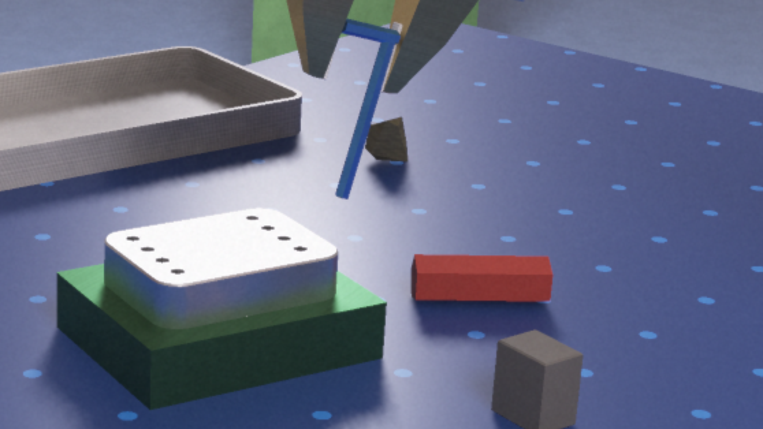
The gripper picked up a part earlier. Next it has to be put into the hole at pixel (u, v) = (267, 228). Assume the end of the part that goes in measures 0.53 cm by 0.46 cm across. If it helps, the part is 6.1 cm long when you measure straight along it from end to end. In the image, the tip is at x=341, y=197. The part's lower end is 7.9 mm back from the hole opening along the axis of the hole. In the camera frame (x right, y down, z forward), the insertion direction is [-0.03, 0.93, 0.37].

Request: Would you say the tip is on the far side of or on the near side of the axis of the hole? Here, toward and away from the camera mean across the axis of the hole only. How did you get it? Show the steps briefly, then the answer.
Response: Tip at x=341, y=197, hole at x=267, y=228
Gap along the axis ≈ 7.9 mm
Pushed straight in, it lands at x=340, y=218
Its miss has a component of 13.3 px to the far side
Scale that way ≈ 1.01 px/mm
Offset = 13.3 / 1.01 = 13.2 mm
So: far side

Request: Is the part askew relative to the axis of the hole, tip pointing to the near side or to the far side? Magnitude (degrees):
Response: near side, 10°

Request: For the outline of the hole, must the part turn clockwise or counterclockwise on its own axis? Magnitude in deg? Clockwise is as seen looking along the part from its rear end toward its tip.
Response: Unclear from this view: probably between 15° clockwise and 27° counterclockwise. I'd look again from closer, or from another side.

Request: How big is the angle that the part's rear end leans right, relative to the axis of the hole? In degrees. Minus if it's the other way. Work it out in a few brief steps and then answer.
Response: Tip at x=341, y=197
50 mm back along its center line: x=382, y=60
If it were straight, that would be at x=349, y=60
The difference has a component of 34.0 px right
At about 2.91 px/mm, that's 34.0 / 2.91 = 11.7 mm
Its rear end leans asin(11.7 / 50) = 14° that way, so its tip points left
So: 14

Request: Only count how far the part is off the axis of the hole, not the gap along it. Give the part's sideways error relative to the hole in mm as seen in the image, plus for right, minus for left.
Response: +25.1 mm

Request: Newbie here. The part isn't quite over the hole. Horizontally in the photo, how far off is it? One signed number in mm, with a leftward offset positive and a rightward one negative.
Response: -25.1 mm
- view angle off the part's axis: 81°
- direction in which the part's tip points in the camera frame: [-0.27, 0.94, 0.20]
